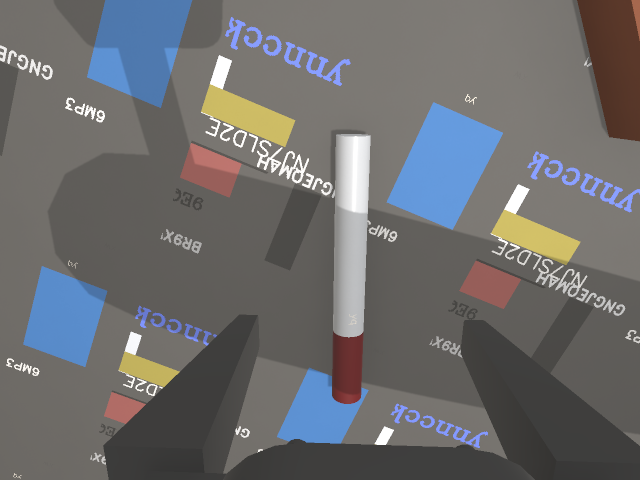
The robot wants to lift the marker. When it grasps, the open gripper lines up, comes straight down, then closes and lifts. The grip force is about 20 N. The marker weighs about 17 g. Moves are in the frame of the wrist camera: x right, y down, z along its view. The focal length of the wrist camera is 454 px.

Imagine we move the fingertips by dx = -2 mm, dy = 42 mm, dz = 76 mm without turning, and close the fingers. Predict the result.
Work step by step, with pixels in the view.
Open fingertips: [273, 380] and [413, 384]
Their height above the table: 8 mm
Way in: clear.
The fingers overlap it by 8 mm from their tips.
Width at the pads: 15 mm
Once gripped, the pads press on it head-on.
Weight: about 17 g
Center of mass: [349, 277], 62 mm horizontally from the middle of where it's gripped
The pads can hold that.
Answer: It's held firmly, and lifts cleanly.
